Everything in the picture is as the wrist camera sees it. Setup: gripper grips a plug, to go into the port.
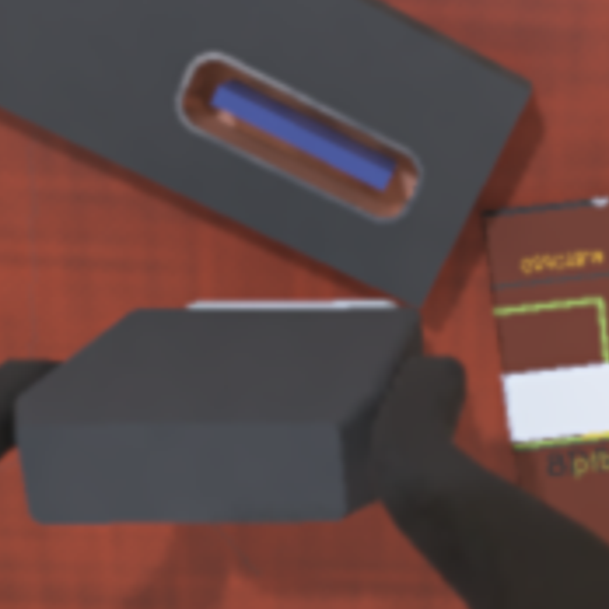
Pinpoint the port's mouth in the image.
(301, 140)
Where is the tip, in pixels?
(295, 332)
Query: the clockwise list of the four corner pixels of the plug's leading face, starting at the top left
(180, 302), (405, 300), (409, 362), (187, 363)
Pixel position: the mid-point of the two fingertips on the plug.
(238, 377)
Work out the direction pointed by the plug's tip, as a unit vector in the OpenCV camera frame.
[-0.01, -0.32, 0.95]
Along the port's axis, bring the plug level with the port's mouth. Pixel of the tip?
(298, 327)
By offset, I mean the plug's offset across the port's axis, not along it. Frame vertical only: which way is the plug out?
Toward the bottom
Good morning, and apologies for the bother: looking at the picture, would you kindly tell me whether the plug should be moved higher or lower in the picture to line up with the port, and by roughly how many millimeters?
Higher, by 22.9 mm
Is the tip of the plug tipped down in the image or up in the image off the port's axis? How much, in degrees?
2 deg down
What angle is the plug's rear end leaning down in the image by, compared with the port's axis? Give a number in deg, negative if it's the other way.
-2
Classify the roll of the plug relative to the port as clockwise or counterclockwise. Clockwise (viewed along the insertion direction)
counterclockwise
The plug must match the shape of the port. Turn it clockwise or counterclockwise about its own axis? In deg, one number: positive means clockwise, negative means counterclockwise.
29
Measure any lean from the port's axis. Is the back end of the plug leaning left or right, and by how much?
Left, 3°
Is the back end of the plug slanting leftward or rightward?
It slants leftward.
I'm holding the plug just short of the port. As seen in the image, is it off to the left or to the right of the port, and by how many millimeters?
To the left, 2.3 mm
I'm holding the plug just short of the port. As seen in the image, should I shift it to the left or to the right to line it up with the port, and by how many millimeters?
To the right, 2.3 mm
